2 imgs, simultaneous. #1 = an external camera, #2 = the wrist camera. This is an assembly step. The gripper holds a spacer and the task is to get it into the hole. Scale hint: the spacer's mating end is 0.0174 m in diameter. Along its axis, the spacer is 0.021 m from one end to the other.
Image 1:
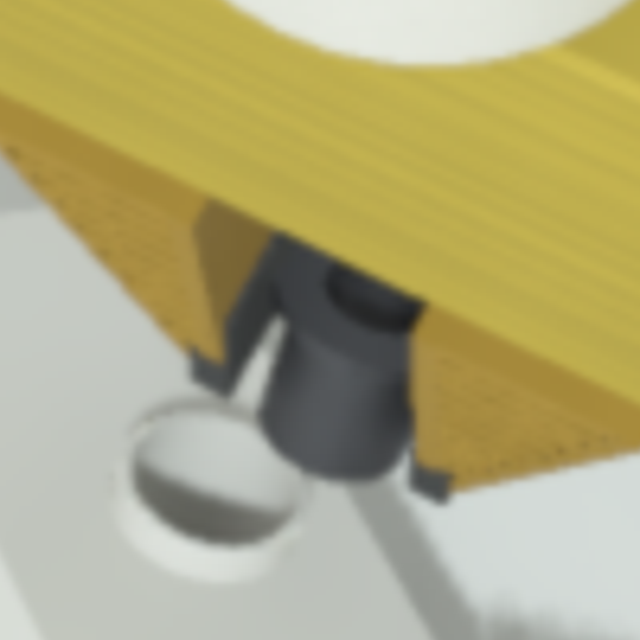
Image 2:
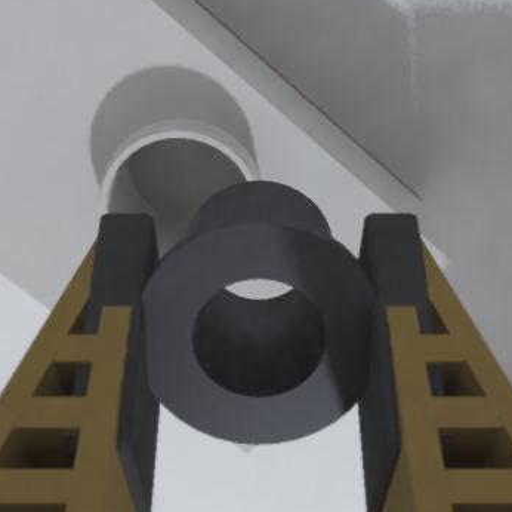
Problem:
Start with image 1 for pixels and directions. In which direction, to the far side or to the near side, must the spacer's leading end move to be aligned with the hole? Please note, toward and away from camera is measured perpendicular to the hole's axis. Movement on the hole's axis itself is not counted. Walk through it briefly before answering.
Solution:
Image 1: leading end at (332, 426), hole at (214, 480)
Image 2: leading end at (259, 251), hole at (180, 208)
Let g be the gap along the axis, d the offset away from image 1's camera, and s the offset to the right in image 1
s ≈ 10.5 mm
In image 1 it looks 9.9 mm out along the axis: 0.72 g + 0.7 d - 0.01 s = 9.9
In image 2 it looks 2.6 mm out along the axis: 0.37 g - 0.85 d - 0.39 s = 2.6
Solving: g = 15.1 mm, d = -1.3 mm
Answer: Far side
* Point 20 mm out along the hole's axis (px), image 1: (256, 356)
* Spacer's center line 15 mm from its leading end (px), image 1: (367, 329)
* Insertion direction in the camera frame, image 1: [-0.24, 0.77, 0.59]
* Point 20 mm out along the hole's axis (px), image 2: (164, 272)
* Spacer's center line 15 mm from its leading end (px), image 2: (259, 311)
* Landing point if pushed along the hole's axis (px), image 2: (258, 205)
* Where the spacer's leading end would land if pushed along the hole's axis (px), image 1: (299, 519)

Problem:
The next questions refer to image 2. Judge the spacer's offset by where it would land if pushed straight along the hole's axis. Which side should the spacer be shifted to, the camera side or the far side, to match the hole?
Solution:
The far side, 1.9 mm.

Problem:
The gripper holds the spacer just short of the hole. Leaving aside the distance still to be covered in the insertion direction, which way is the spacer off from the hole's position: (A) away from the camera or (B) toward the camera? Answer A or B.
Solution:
B
